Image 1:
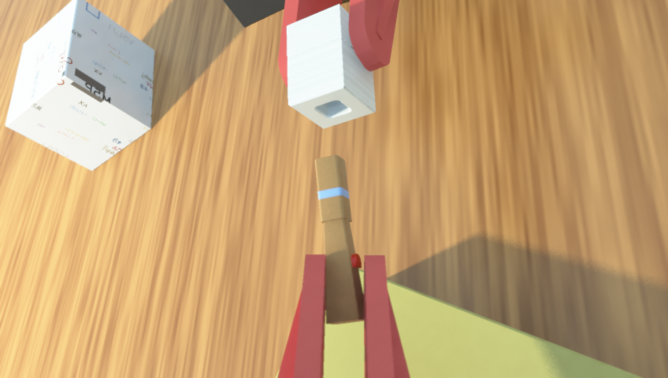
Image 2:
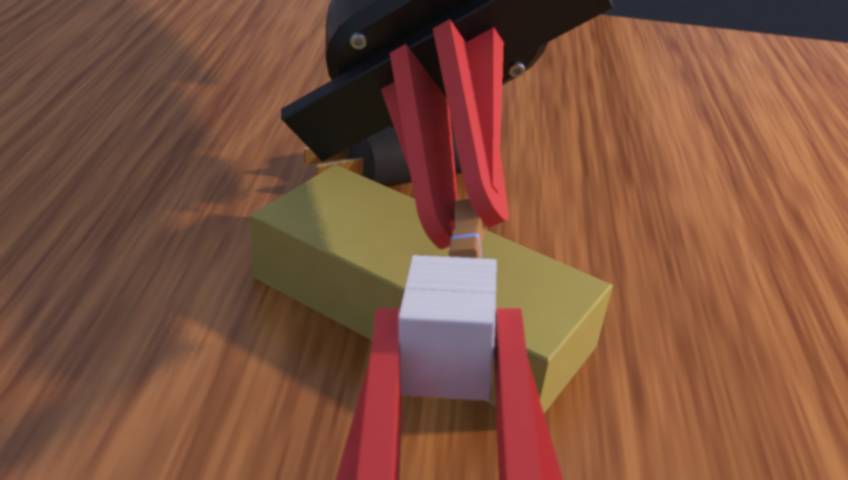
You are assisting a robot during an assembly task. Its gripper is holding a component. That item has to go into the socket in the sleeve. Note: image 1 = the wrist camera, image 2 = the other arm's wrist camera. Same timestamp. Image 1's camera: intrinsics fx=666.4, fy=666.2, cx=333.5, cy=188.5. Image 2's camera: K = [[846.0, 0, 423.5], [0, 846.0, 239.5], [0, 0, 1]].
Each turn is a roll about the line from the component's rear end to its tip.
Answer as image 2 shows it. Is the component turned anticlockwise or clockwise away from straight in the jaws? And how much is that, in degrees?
20.3° clockwise
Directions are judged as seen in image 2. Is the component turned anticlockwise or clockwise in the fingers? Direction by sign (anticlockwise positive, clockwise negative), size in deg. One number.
-20.3
